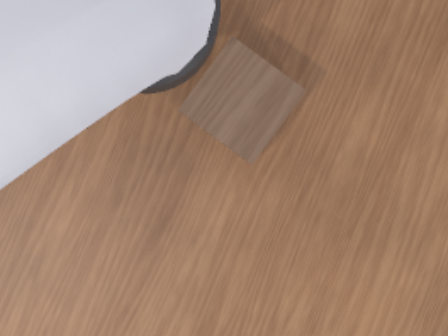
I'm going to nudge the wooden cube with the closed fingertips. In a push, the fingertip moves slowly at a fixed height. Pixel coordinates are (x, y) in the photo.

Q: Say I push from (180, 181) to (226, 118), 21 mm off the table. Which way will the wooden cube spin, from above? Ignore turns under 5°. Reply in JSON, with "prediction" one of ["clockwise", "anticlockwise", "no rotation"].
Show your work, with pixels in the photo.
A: In the photo, it goes mostly up.
The center of mass is at (240, 101).
The push's line passes through the center of mass.
Pushing up, through the center of mass, slides it with almost no turn.
Answer: {"prediction": "no rotation"}
